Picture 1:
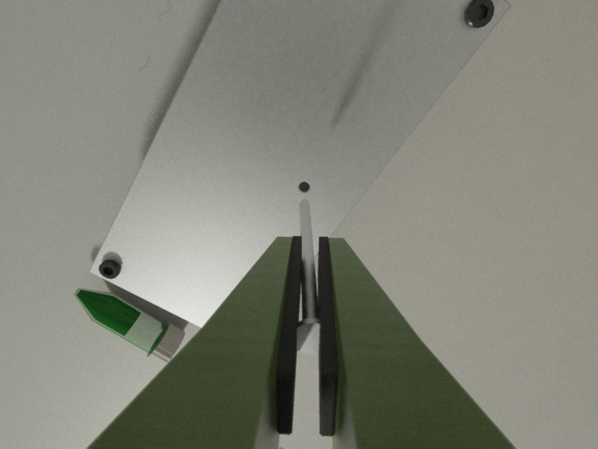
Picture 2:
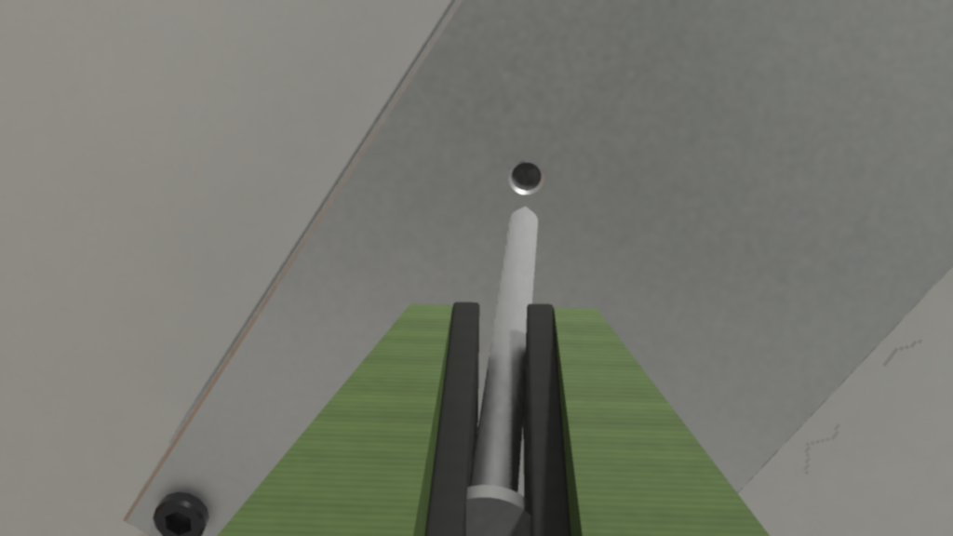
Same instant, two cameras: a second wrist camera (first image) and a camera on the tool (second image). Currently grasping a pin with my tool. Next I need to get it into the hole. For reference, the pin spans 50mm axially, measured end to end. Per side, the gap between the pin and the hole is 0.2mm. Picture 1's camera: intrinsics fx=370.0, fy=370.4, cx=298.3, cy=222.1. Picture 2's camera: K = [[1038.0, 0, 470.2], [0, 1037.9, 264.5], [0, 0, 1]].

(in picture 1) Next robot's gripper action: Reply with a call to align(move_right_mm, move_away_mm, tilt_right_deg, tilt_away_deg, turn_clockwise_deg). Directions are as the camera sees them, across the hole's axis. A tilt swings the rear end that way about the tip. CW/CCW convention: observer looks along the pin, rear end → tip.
align(0.0, 0.0, -2, -1, 0)
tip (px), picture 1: (304, 199)
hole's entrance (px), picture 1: (304, 187)
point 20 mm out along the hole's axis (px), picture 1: (303, 216)
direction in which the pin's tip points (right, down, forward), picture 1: [-0.01, -0.44, 0.90]
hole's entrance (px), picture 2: (526, 177)
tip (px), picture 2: (525, 208)
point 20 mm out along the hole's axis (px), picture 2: (524, 254)
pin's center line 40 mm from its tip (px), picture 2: (499, 437)
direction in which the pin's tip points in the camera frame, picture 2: [0.08, -0.37, 0.92]
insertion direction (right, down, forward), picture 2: [0.06, -0.39, 0.92]
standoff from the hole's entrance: 9 mm
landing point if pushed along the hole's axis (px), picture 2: (526, 177)
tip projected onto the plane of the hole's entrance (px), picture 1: (304, 187)
